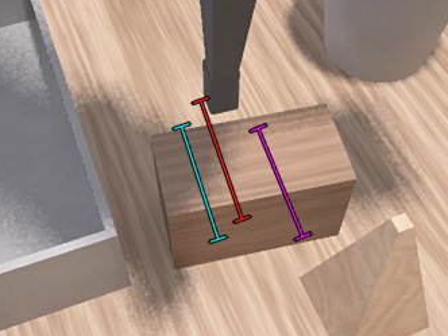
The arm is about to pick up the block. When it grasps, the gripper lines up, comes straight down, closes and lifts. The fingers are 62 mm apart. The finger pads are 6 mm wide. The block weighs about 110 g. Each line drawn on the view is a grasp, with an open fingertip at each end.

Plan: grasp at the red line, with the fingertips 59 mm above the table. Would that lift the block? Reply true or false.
false
